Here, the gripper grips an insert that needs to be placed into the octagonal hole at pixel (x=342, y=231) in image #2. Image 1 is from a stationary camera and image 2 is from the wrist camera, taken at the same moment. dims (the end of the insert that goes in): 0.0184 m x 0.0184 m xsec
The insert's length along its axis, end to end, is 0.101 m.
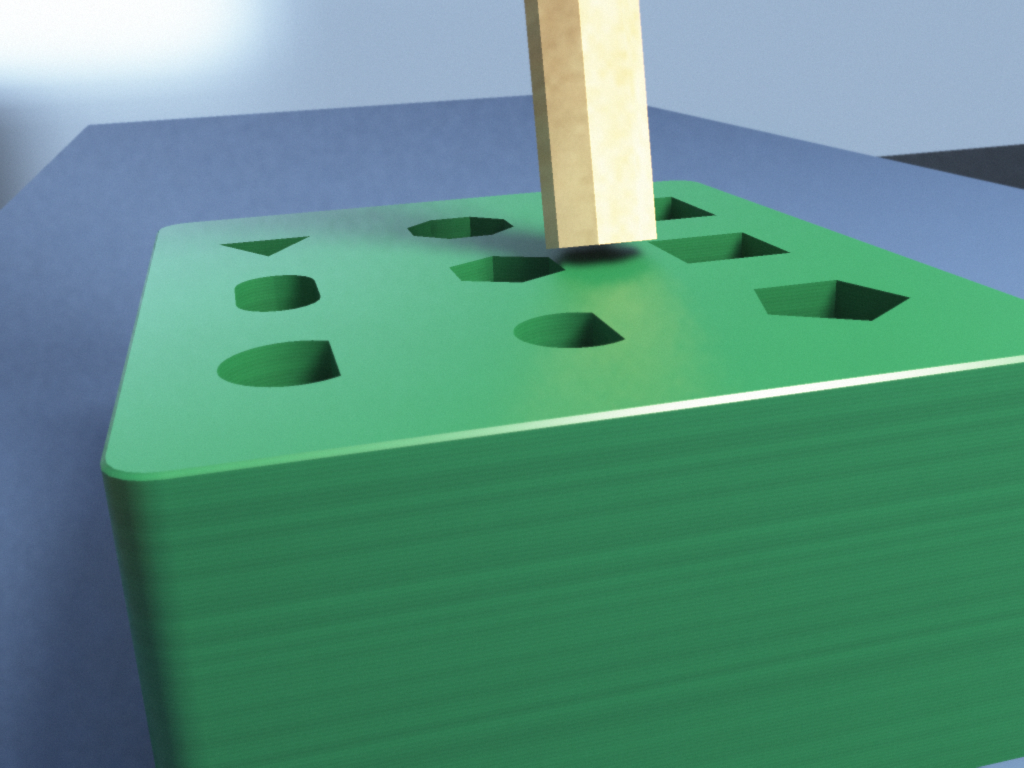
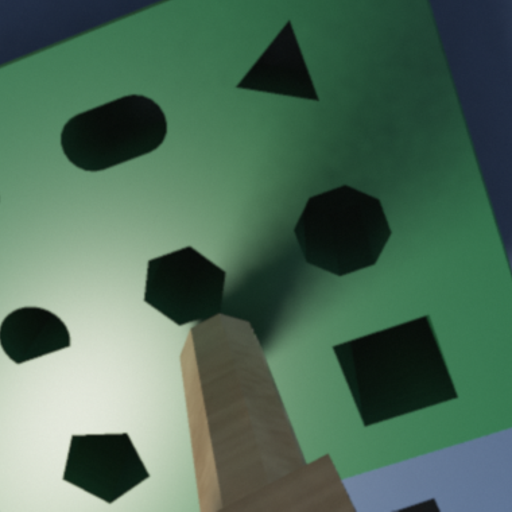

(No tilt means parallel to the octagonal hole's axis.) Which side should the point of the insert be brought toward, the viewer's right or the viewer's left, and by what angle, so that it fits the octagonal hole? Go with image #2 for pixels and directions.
The viewer's right, 12°
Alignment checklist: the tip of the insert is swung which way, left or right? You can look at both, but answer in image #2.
left
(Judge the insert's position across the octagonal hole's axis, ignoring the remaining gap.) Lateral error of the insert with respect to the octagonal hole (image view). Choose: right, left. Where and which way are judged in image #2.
Left
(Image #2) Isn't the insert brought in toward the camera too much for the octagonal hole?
No
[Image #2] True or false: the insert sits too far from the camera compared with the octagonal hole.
True
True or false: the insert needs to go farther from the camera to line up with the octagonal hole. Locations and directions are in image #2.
False
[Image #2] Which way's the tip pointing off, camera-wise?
Away from the camera.
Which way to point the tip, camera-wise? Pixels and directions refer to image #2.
Toward the camera.
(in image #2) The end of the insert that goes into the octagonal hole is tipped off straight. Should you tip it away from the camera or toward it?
toward
